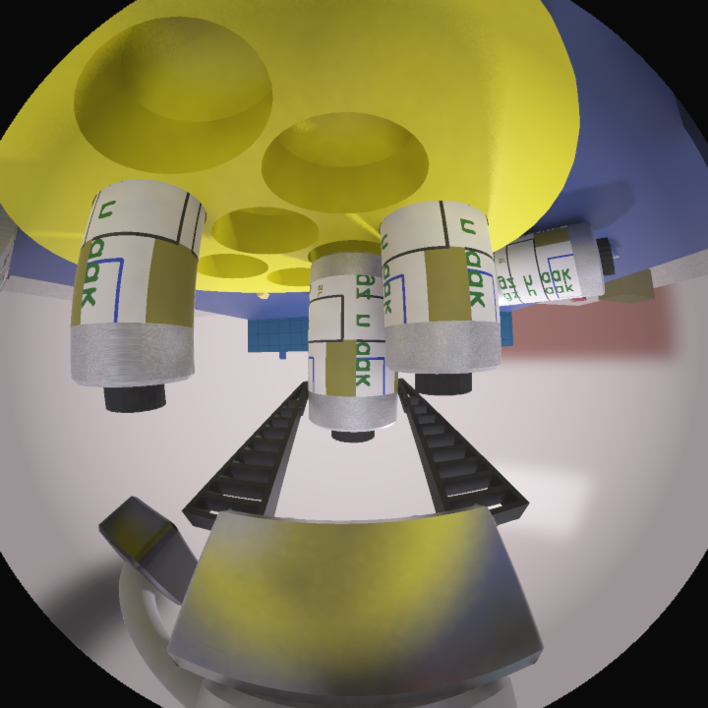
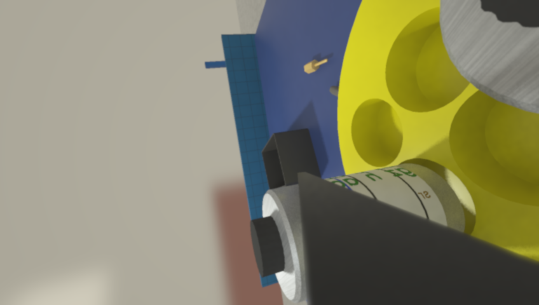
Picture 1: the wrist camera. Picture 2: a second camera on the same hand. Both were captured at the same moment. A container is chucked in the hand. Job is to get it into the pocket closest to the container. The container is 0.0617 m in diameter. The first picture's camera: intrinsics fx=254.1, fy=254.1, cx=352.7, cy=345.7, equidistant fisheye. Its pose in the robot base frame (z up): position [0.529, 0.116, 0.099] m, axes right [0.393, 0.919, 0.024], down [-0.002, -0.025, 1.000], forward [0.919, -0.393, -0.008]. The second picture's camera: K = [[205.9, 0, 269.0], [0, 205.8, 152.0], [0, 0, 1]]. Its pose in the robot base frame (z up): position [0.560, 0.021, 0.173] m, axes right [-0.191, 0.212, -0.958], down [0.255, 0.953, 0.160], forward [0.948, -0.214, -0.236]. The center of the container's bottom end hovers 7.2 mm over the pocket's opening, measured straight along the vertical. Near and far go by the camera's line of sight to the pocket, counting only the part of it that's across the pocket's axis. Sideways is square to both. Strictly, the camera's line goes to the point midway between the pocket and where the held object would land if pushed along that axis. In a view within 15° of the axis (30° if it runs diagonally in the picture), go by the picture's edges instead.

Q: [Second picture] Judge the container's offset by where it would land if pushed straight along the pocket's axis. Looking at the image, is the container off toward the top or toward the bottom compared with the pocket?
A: It's off toward the bottom of the image.
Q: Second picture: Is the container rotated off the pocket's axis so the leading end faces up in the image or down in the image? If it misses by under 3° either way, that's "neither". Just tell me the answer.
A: neither
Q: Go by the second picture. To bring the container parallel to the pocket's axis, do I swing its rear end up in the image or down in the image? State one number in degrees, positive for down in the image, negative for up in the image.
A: 1
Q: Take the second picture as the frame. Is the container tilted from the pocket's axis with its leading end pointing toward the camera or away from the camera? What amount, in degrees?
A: away, 2°
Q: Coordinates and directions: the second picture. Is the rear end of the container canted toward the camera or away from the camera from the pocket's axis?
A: toward
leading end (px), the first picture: [353, 266]
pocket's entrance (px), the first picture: [351, 257]
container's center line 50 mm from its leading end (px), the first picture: [353, 335]
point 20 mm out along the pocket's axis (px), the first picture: [351, 283]
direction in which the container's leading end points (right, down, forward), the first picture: [0.00, -1.00, 0.03]
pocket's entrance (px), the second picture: [423, 200]
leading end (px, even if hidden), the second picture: [417, 204]
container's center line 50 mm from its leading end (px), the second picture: [359, 220]
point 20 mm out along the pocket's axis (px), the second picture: [402, 206]
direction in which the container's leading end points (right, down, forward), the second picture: [0.96, -0.14, 0.26]
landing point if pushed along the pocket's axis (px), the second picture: [424, 202]
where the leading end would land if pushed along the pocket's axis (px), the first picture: [353, 257]
